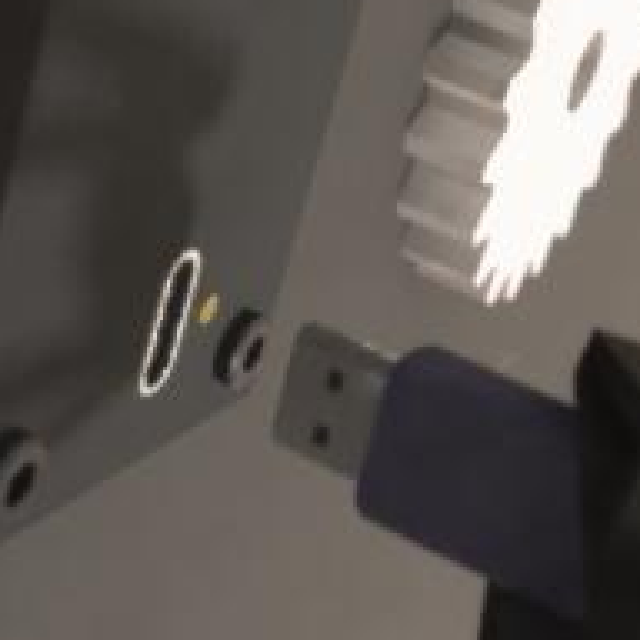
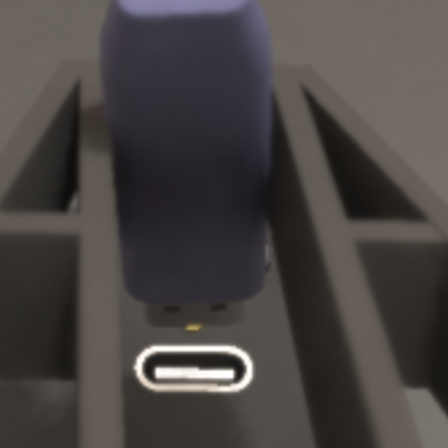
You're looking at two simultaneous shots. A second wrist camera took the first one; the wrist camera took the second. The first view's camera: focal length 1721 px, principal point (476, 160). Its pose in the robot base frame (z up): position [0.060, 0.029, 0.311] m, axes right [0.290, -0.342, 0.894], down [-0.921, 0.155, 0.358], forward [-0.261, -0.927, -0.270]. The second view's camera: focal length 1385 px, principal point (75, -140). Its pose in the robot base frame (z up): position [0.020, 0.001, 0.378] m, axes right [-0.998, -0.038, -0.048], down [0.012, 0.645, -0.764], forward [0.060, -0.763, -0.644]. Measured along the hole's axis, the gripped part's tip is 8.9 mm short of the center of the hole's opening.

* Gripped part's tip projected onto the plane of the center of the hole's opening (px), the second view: (194, 371)
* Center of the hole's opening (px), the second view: (194, 368)
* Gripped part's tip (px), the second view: (195, 313)
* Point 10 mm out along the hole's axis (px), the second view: (194, 302)
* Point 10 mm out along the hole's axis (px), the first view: (309, 386)
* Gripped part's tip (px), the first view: (292, 381)
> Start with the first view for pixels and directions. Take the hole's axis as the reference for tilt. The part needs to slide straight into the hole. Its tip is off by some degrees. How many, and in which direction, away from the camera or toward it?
5 degrees, away from the camera.
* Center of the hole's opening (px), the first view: (169, 323)
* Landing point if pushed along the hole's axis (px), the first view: (167, 324)
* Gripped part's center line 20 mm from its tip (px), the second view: (190, 177)
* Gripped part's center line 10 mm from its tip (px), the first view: (434, 447)
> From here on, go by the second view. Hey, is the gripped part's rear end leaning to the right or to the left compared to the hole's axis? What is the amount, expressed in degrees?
Left, 1°
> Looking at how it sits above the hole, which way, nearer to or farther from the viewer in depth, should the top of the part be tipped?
Away from the viewer
